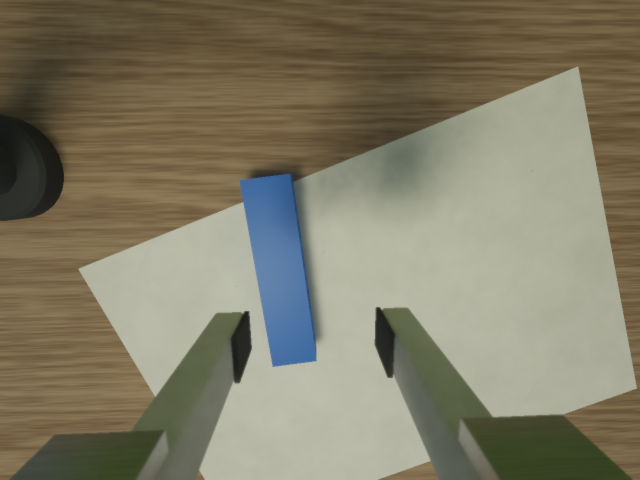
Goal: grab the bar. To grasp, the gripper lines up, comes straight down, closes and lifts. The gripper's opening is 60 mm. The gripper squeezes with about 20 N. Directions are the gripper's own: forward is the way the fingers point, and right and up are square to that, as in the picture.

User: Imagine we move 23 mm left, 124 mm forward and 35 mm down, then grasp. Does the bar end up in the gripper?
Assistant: Yes.
